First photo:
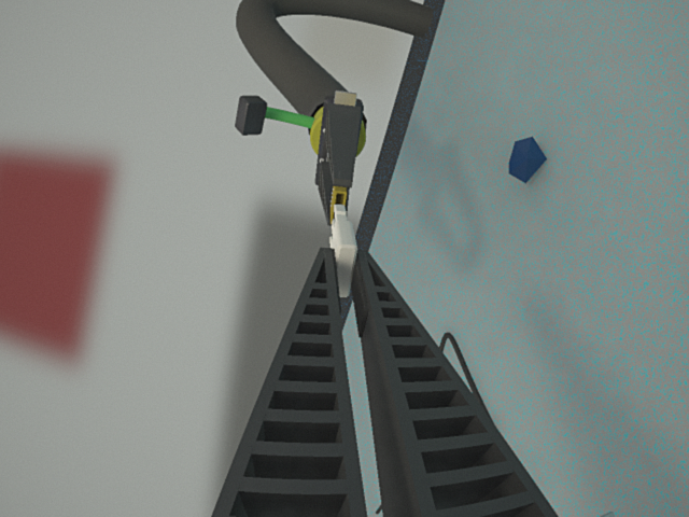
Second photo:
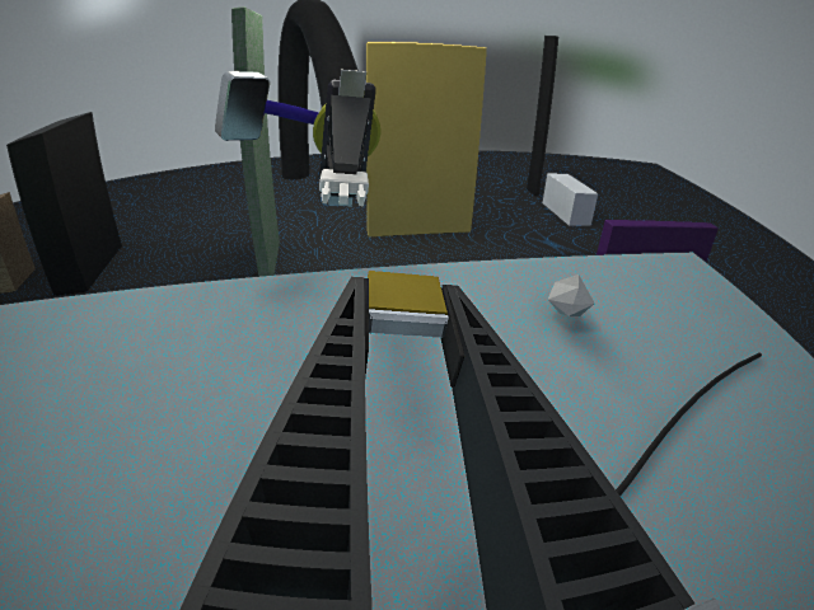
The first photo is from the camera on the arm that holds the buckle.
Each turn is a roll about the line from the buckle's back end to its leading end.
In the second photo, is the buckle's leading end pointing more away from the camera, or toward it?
toward

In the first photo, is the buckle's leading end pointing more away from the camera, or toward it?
away
